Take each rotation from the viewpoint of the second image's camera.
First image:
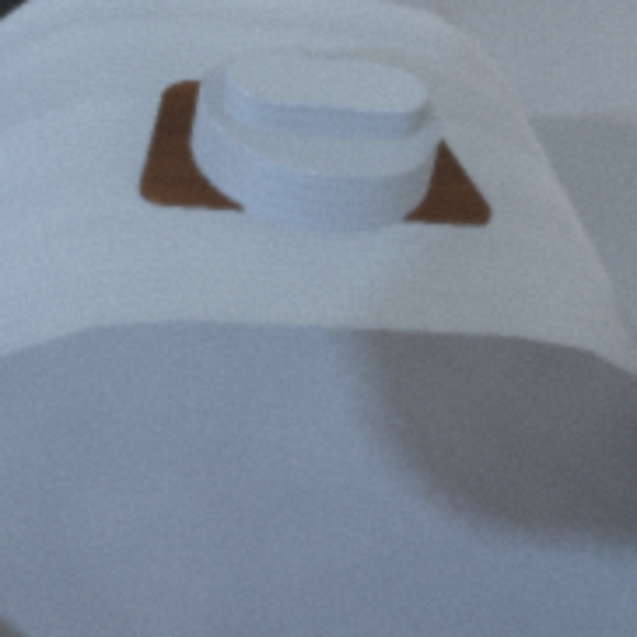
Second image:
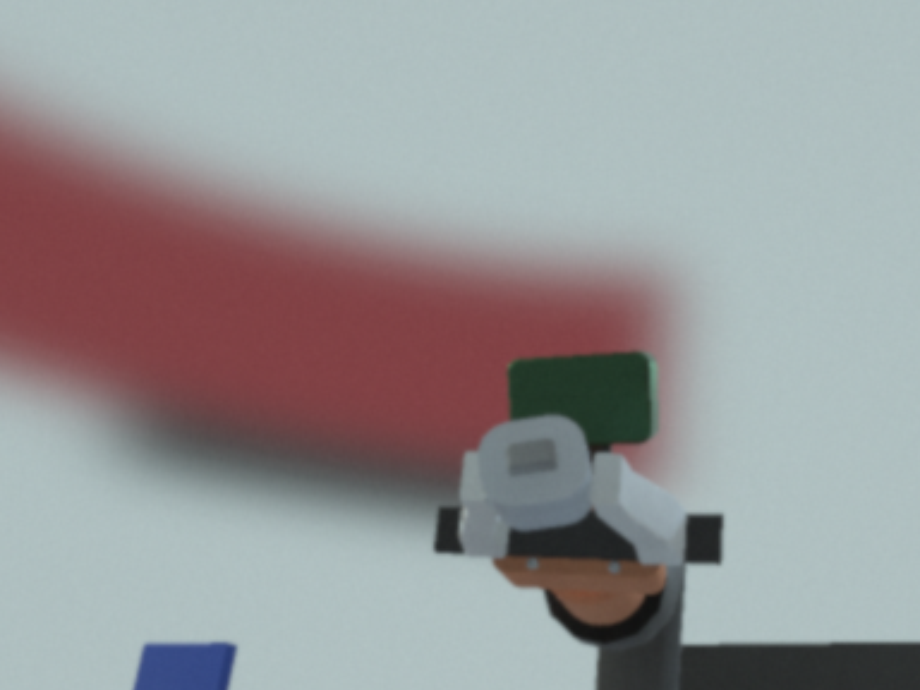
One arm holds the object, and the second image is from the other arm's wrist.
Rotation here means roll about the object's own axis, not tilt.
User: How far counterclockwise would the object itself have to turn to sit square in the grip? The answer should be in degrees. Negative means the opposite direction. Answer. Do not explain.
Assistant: -12
